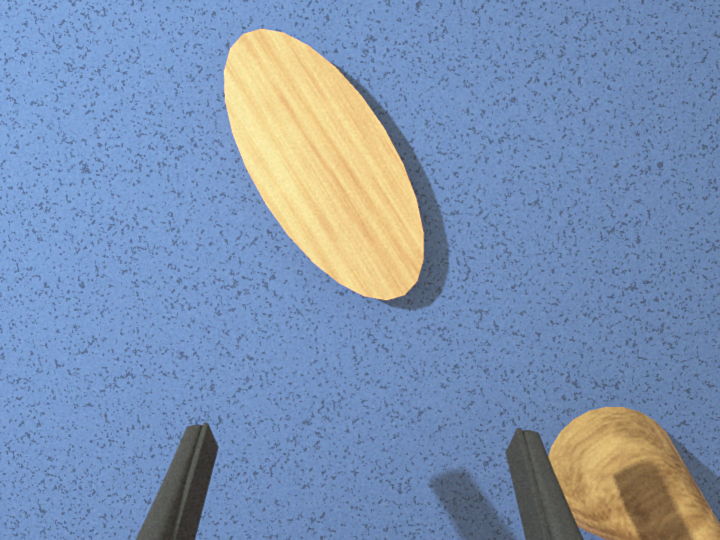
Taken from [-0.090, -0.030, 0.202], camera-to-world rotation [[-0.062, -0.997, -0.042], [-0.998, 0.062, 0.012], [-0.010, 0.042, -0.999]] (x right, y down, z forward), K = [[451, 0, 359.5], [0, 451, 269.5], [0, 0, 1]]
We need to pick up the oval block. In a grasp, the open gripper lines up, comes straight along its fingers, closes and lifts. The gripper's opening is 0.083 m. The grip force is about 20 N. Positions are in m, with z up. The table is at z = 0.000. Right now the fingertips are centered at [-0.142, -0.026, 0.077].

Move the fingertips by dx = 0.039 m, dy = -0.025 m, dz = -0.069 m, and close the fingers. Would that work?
No.

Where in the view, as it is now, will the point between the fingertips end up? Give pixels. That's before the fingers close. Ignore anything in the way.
[414, 277]

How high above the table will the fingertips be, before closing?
0.008 m

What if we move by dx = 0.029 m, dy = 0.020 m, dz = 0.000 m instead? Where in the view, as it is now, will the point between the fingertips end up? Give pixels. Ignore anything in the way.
[282, 340]

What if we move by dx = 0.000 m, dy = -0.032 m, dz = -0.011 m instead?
[466, 416]
